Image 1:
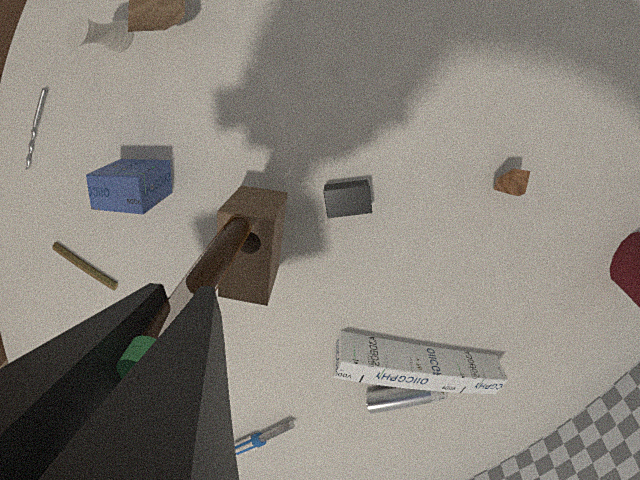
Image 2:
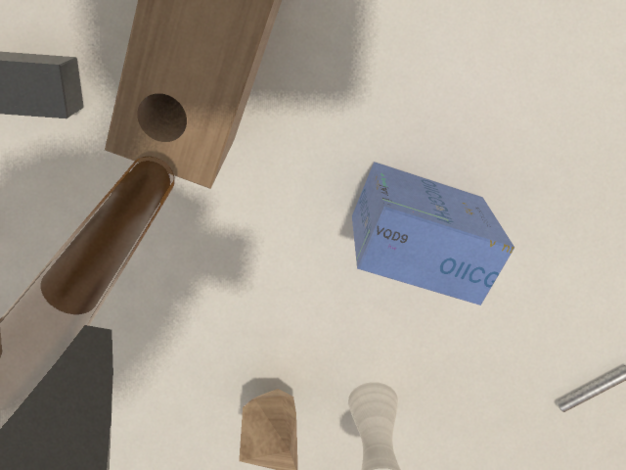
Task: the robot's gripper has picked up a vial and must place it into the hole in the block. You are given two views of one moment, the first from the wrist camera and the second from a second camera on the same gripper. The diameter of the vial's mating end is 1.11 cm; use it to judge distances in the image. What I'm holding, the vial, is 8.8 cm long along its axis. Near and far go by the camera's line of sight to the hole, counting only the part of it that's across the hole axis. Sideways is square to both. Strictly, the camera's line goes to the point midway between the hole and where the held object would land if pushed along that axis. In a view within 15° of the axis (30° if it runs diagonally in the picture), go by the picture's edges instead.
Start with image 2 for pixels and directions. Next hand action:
Move the vial 2.0 mm right and 12.4 mm up in the image. Then guide it straight in.
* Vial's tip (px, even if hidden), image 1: [240, 224]
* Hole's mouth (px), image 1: [248, 242]
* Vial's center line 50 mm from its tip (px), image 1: [197, 288]
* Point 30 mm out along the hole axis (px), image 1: [230, 277]
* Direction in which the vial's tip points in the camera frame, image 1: [0.02, -0.43, 0.90]
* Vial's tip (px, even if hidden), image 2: [153, 176]
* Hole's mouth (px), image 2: [162, 118]
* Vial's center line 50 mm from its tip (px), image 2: [65, 297]
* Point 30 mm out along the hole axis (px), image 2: [120, 160]
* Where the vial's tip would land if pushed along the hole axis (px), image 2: [160, 166]
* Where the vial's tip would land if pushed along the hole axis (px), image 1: [244, 218]
